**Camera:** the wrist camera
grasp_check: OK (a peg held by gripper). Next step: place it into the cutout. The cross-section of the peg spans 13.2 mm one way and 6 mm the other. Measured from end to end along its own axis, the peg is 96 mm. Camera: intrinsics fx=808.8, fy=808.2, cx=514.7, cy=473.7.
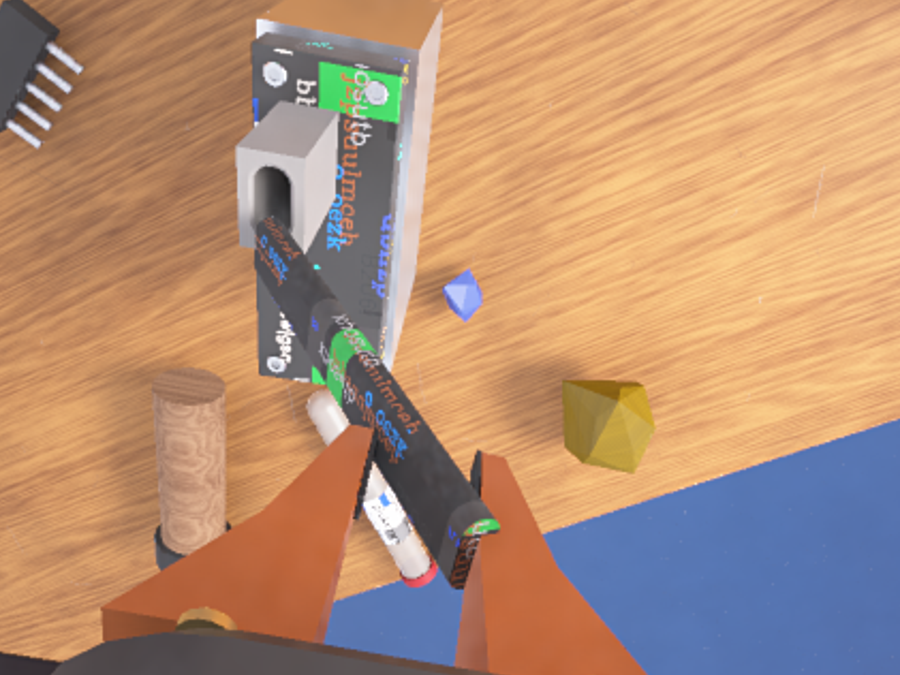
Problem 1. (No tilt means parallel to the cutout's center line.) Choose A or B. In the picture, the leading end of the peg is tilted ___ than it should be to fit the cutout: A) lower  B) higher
B
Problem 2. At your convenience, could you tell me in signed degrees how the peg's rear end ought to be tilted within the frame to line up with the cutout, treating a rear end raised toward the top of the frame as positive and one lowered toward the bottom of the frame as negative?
+6°
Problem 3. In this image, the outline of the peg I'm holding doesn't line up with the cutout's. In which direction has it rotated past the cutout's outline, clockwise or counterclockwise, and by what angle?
Clockwise, 5°.
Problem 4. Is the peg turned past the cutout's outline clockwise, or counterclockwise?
clockwise
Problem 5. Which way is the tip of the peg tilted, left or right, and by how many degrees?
Left, 29 degrees
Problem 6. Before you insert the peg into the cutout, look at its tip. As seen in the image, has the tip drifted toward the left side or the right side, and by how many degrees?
The left side, 29 degrees
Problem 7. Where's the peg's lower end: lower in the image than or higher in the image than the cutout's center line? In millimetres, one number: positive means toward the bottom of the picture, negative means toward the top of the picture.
8.6
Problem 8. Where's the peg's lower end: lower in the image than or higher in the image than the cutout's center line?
Lower
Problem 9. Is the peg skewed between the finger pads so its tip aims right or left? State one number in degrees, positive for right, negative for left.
-30
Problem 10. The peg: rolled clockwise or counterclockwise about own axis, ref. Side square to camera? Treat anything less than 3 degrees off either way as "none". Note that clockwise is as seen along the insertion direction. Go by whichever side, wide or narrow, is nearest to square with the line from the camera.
Clockwise
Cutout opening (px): x=271, y=203
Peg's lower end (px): x=269, y=247
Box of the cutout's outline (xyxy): [251, 167, 290, 238]
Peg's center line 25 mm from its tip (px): x=307, y=304
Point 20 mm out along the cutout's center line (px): x=244, y=240
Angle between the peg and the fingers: 30 degrees
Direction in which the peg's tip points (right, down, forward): [-0.48, -0.61, 0.62]
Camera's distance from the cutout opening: 18.3 cm
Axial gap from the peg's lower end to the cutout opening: 1.7 mm
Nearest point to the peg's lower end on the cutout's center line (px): x=269, y=206
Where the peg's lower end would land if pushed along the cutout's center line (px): x=271, y=244
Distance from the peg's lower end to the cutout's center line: 8.8 mm
